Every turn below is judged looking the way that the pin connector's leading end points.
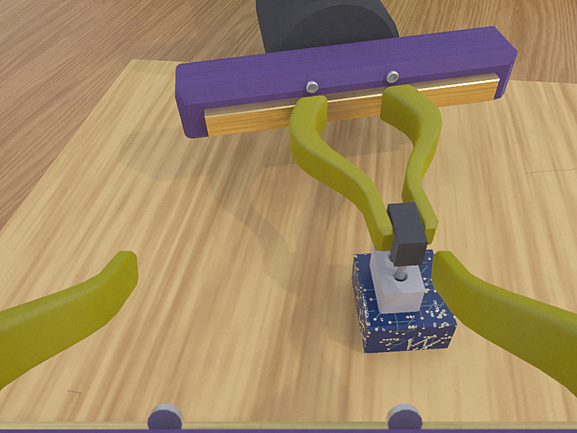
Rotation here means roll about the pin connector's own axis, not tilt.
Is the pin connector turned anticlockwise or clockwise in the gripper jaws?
Clockwise
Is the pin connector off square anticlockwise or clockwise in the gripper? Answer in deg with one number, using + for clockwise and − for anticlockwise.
5
